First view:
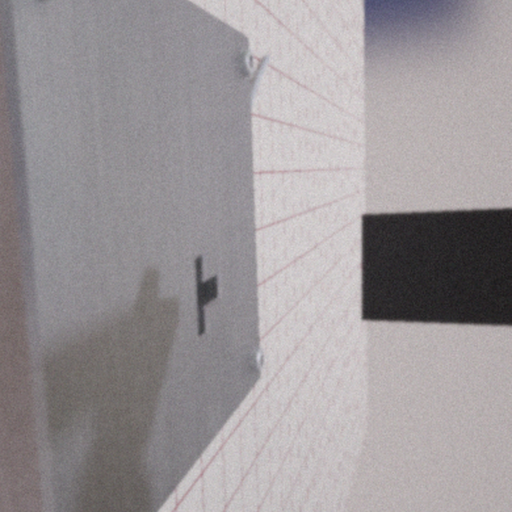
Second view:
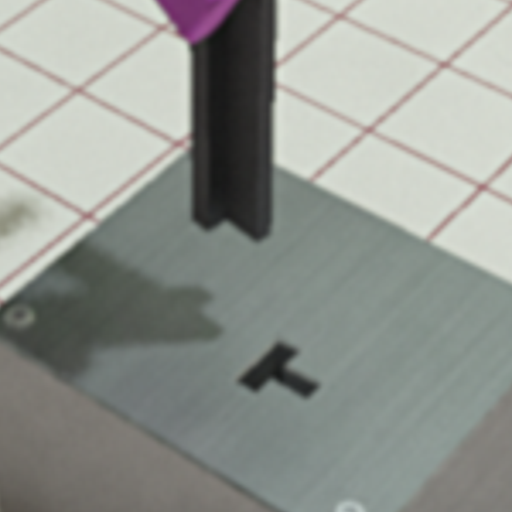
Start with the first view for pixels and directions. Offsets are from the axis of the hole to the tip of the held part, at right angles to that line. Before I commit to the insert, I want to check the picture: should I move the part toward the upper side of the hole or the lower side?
Move it toward the lower side in the picture.
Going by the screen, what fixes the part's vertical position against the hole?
Bring it lower
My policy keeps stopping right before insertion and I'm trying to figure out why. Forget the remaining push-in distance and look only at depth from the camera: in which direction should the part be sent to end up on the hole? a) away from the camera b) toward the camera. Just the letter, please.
a
